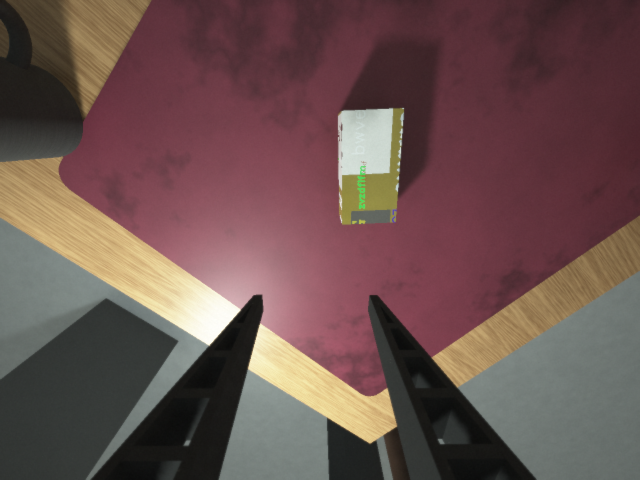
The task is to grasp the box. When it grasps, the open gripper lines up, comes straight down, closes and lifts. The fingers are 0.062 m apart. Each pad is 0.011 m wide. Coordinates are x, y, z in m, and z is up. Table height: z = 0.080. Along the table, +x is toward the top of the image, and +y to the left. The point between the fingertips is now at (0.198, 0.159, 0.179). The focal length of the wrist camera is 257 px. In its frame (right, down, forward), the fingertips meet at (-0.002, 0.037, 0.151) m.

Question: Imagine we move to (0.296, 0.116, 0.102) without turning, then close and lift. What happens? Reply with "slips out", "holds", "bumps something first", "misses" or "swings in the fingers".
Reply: holds
